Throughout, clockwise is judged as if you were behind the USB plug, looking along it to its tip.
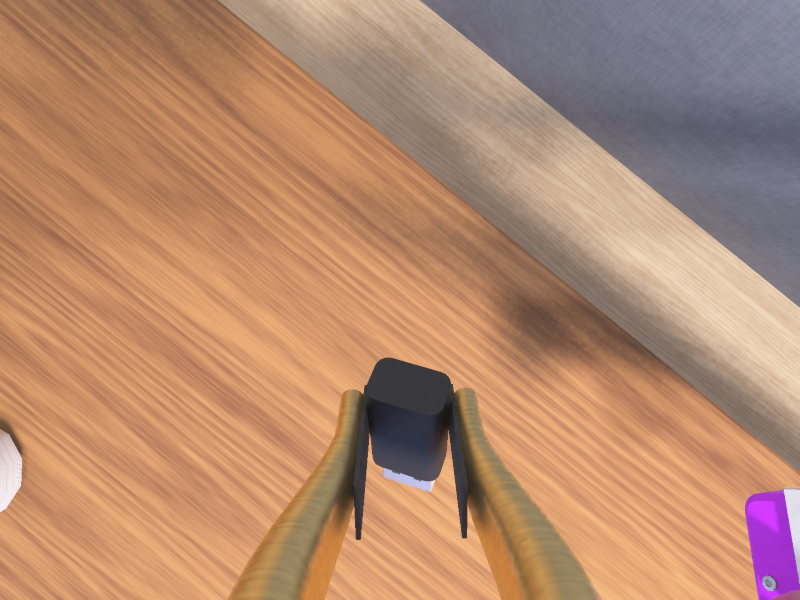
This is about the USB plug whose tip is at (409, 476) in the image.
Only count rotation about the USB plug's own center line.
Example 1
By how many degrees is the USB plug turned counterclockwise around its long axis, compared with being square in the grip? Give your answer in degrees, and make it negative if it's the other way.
-19.6
